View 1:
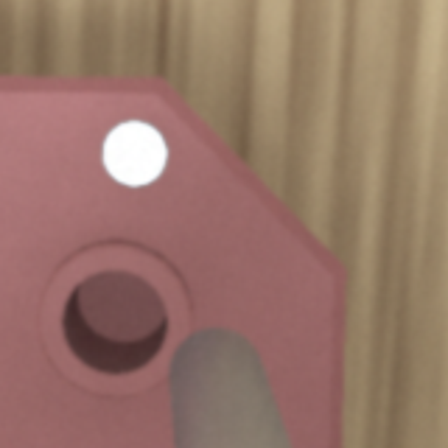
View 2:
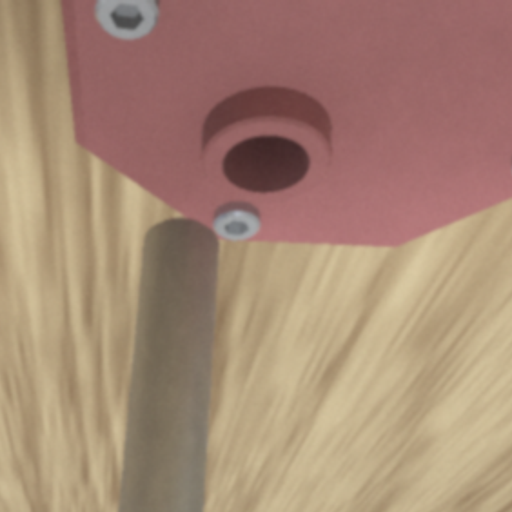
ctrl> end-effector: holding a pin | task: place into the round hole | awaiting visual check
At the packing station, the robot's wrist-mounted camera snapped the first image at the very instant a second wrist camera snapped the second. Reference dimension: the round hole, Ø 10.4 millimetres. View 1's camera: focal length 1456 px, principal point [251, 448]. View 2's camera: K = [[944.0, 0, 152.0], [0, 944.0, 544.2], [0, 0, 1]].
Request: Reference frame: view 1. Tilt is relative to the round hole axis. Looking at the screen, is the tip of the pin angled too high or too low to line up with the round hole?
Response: Too high
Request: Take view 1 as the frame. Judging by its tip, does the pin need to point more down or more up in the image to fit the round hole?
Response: down
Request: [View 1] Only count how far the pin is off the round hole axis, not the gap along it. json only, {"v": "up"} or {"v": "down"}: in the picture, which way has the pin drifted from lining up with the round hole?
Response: {"v": "down"}
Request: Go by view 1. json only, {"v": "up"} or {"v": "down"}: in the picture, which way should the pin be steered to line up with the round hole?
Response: {"v": "up"}
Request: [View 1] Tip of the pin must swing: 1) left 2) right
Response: 2
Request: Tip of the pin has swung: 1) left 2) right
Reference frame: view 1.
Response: 1
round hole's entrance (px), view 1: [115, 322]
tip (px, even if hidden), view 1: [215, 370]
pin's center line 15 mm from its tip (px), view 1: [224, 414]
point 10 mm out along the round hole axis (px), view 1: [109, 337]
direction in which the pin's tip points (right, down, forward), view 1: [-0.07, -0.29, 0.95]
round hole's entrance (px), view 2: [265, 165]
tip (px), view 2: [182, 235]
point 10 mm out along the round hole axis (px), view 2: [264, 238]
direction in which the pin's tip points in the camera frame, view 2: [0.07, -0.94, 0.34]
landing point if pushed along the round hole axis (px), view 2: [185, 146]
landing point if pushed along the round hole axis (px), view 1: [213, 350]
